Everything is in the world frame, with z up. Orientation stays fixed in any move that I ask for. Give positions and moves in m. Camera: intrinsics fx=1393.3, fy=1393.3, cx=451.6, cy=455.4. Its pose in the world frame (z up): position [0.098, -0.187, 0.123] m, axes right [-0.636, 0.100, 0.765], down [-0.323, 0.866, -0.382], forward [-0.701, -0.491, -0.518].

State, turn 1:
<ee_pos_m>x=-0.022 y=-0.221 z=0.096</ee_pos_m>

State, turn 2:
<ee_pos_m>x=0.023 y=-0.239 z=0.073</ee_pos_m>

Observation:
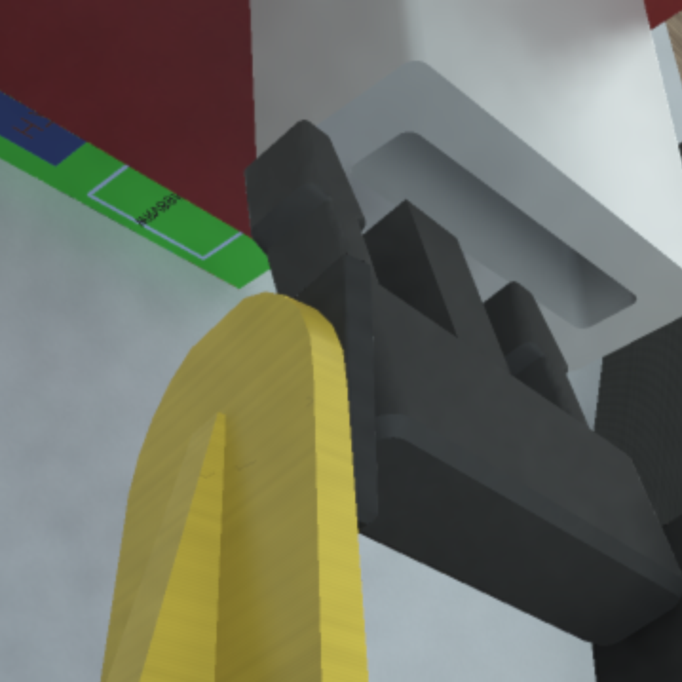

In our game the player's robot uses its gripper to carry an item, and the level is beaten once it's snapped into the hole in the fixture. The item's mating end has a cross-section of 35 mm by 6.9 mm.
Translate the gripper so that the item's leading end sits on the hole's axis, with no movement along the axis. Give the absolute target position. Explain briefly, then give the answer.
Now at x=0.023 y=-0.239 z=0.073
Move by x=-0.013 y=0.000 z=0.002
x: 0.023 - 0.013 = 0.010
y: -0.239 + 0.000 = -0.239
z: 0.073 + 0.002 = 0.075
So: x=0.010 y=-0.239 z=0.075
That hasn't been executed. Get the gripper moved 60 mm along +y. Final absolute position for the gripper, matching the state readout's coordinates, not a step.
x=0.023 y=-0.179 z=0.073
